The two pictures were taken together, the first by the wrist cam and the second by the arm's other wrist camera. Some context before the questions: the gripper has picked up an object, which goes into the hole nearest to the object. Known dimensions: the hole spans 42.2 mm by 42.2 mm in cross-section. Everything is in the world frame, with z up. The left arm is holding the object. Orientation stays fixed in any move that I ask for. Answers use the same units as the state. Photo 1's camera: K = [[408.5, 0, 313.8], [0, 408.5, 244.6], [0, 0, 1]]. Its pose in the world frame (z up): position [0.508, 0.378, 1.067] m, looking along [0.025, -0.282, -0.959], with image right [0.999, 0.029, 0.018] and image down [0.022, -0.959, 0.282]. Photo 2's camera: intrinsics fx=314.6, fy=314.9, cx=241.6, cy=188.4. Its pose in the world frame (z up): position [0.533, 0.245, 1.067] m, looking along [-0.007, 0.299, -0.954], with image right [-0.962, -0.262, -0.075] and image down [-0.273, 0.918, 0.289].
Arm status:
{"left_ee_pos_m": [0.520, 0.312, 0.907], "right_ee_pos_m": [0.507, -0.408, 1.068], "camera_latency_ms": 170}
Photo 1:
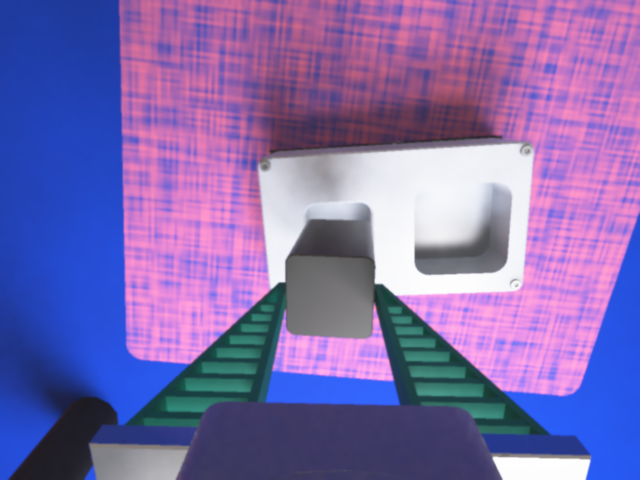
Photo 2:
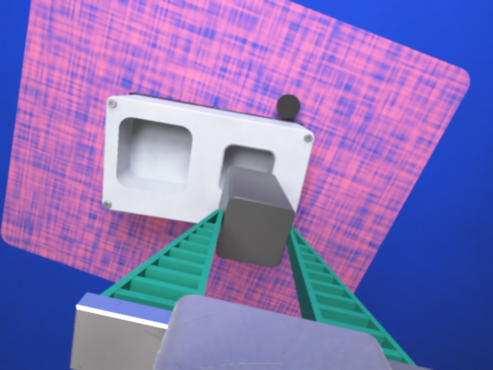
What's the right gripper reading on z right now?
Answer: 1.068 m
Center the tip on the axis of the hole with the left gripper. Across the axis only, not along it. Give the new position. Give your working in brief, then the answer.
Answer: Now at [0.520, 0.312, 0.907]
Move by [0.001, -0.003, 0.000]
x: 0.520 + 0.001 = 0.521
y: 0.312 - 0.003 = 0.309
z: 0.907 + 0.000 = 0.907
So: [0.521, 0.309, 0.907]
